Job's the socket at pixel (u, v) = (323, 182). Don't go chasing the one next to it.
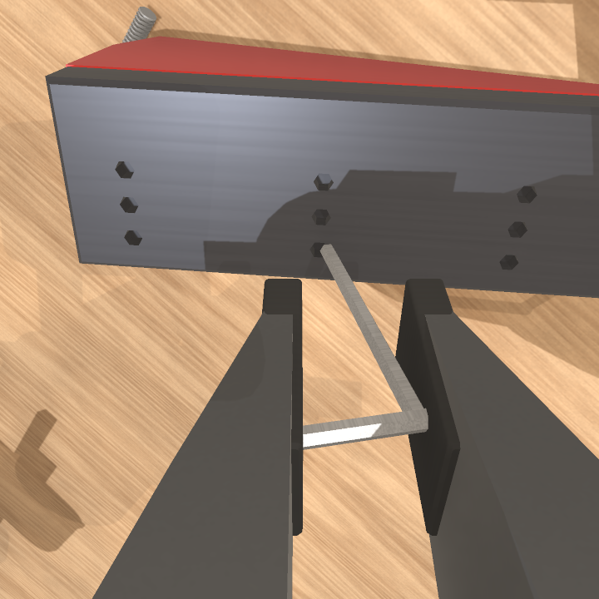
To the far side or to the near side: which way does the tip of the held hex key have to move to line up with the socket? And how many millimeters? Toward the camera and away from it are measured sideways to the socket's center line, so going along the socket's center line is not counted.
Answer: near side, 13.4 mm
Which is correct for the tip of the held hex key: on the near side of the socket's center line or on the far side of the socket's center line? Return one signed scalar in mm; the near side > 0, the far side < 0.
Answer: -13.4
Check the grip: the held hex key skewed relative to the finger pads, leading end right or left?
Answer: left
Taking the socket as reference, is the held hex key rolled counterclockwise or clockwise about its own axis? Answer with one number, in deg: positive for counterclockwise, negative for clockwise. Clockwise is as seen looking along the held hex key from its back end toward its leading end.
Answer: 2.1
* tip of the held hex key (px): (327, 250)
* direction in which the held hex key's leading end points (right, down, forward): [-0.20, -0.51, 0.83]
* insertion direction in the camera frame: [0.06, -0.52, 0.85]
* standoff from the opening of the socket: 2.2 mm
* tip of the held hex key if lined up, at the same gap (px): (323, 186)
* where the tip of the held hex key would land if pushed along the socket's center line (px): (327, 245)
